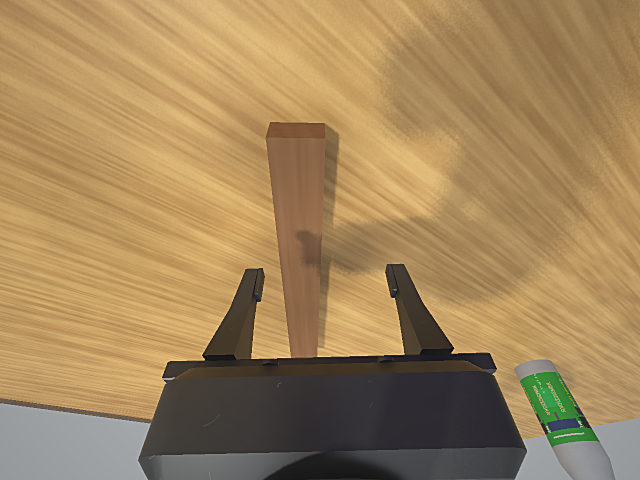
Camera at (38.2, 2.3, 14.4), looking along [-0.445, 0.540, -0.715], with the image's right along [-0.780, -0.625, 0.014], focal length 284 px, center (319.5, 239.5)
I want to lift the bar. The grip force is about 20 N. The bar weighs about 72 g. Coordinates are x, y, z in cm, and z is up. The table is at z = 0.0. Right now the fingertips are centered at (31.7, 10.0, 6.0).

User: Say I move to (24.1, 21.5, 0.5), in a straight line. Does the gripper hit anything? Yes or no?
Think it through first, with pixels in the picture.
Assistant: Path of the gripper's tip: (324, 269) to (307, 318)
Height above the table: 6.0 cm to 0.5 cm
Nothing is in the way.
Answer: No

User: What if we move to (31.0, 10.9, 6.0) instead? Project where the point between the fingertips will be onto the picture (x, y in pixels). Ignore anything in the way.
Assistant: (324, 284)

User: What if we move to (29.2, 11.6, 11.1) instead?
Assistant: (349, 410)

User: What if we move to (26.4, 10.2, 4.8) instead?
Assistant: (392, 290)

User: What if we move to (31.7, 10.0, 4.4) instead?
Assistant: (323, 244)

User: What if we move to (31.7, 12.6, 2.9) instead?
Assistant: (295, 250)

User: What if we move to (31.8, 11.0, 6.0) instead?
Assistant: (309, 280)
